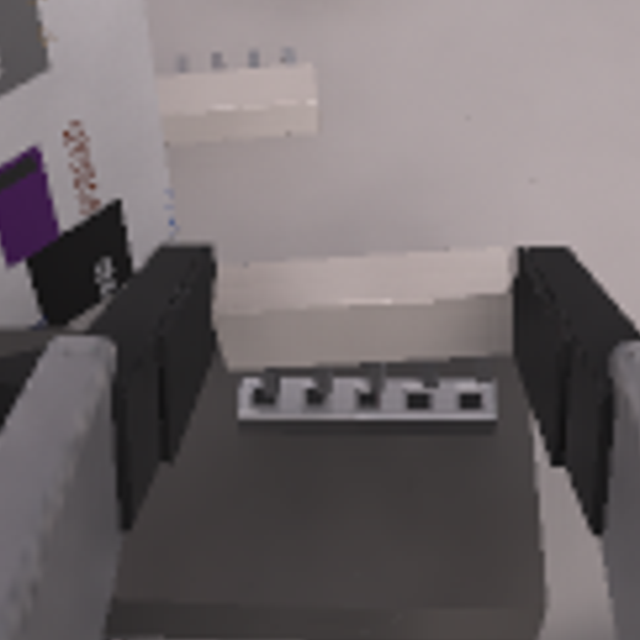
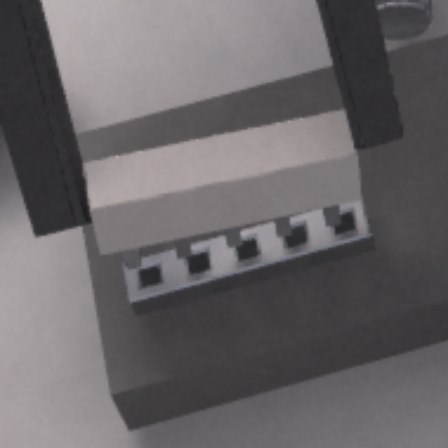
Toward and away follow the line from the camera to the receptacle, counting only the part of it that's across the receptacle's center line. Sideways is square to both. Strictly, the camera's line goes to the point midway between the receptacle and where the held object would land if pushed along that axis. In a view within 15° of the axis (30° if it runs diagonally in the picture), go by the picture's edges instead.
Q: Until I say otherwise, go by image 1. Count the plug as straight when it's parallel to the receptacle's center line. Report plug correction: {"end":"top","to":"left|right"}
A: {"end":"top","to":"right"}
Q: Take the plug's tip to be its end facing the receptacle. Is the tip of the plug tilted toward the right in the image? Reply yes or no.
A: yes
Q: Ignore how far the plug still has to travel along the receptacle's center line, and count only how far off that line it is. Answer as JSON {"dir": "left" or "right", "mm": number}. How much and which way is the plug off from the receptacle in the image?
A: {"dir": "right", "mm": 1.5}
